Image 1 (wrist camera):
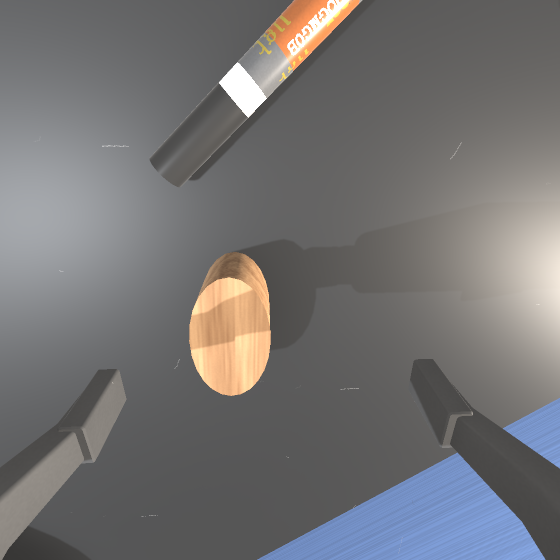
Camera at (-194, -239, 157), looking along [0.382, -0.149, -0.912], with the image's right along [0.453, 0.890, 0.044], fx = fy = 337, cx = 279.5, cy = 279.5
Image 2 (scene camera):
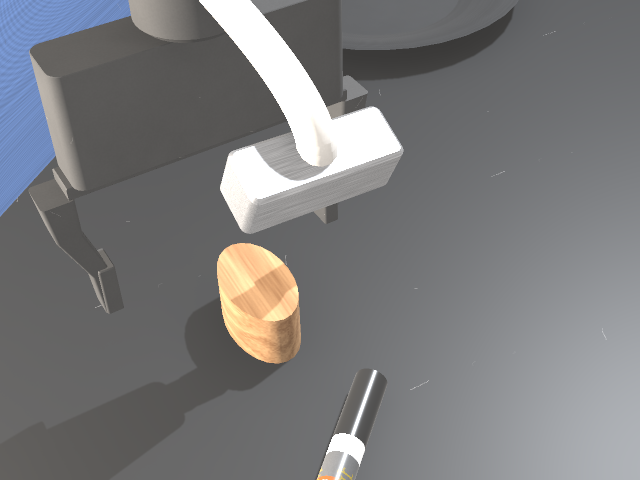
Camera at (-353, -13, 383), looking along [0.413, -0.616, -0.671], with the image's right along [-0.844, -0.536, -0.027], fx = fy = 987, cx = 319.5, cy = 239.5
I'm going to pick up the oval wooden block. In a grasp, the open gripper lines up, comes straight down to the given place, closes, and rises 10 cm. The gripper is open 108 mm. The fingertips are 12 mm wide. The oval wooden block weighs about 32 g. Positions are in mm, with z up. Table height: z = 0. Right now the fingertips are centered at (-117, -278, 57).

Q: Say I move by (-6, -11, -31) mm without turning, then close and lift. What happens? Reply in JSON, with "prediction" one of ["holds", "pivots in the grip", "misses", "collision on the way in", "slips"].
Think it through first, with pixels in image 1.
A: Open fingertips: (122, 337) and (357, 331)
Their height above the table: 25 mm
Way in: clear.
The fingers overlap it by 6 mm from their tips.
Width at the pads: 34 mm
Once gripped, the pads press on it head-on.
Weight: about 32 g
Center of mass: (233, 323), 1 mm horizontally from the middle of where it's gripped
The pads can hold that.
Answer: {"prediction": "holds"}
